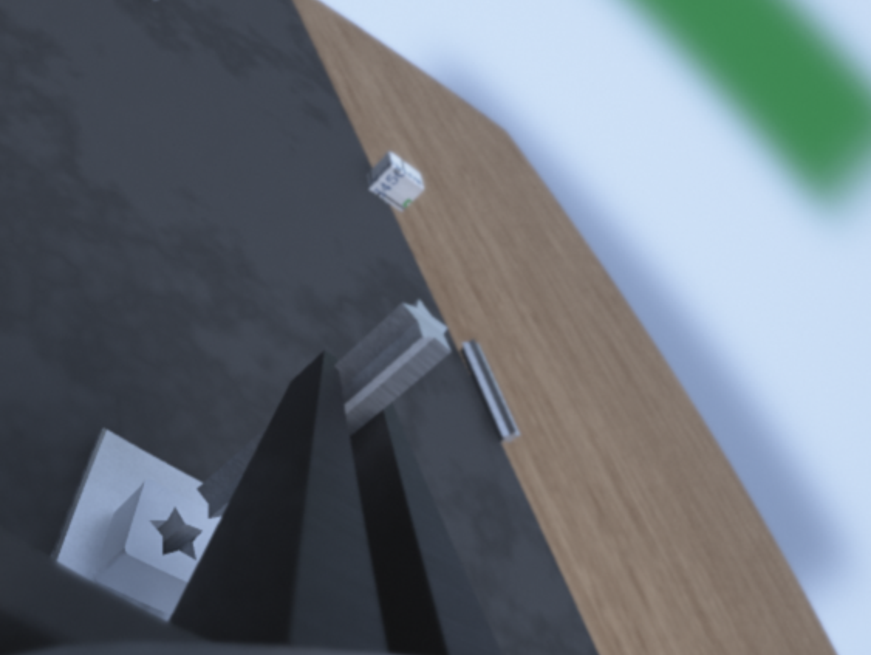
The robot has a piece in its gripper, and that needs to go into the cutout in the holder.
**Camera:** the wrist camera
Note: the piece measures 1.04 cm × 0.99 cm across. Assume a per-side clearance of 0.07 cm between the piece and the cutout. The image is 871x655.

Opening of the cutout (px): (177, 534)
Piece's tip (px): (220, 503)
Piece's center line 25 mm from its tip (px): (299, 436)
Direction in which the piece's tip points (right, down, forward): [-0.68, 0.67, 0.31]
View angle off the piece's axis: 46°
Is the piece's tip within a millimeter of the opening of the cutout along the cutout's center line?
No
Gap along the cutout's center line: 19 mm
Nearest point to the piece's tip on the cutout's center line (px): (221, 498)
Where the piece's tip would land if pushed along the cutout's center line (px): (175, 539)
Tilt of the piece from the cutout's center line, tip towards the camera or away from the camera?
Towards
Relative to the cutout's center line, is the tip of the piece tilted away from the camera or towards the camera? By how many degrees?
4° towards
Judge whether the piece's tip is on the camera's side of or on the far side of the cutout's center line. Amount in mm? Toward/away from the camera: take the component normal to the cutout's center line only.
1 mm to the camera's side
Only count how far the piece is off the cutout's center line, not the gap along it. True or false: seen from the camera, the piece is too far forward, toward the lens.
True
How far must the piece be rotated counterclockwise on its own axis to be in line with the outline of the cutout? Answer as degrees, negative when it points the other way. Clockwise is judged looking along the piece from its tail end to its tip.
3
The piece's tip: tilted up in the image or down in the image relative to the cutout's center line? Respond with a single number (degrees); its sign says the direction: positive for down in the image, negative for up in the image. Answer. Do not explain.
0
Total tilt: 4°
